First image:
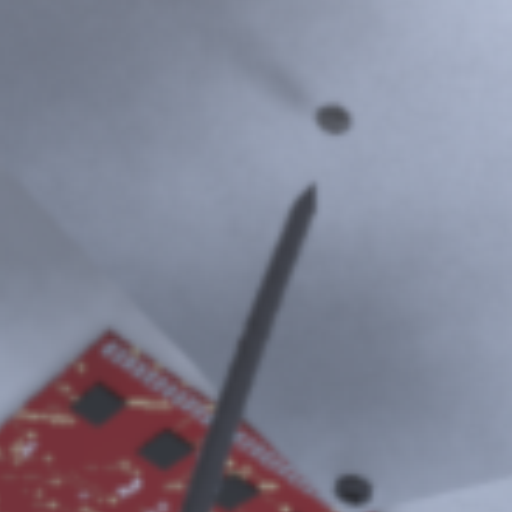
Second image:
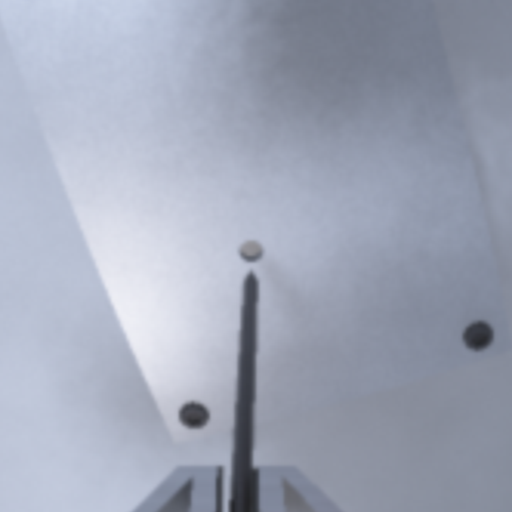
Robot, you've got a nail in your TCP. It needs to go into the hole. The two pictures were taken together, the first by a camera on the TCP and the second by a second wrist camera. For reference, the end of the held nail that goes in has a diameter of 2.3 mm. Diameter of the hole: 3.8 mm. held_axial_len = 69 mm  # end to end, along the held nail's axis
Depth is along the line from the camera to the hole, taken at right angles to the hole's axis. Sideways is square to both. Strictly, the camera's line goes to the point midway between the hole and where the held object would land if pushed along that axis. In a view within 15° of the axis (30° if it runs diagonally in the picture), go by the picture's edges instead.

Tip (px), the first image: x=313, y=183
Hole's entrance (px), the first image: x=333, y=119
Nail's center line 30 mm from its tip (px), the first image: x=225, y=421
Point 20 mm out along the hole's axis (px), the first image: x=276, y=261
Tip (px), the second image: x=251, y=270
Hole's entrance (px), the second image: x=251, y=251
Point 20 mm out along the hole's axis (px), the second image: x=252, y=315
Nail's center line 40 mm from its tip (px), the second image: x=242, y=456
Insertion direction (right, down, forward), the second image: [-0.01, -0.24, 0.97]
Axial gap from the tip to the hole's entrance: 8.5 mm
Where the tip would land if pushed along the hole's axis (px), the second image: x=250, y=245
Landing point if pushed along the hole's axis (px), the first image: x=336, y=127

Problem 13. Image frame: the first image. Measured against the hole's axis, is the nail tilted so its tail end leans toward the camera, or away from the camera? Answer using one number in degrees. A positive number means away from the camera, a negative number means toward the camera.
-4

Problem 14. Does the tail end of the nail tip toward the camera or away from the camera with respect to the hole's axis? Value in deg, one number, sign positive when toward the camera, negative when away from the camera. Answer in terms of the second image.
-3
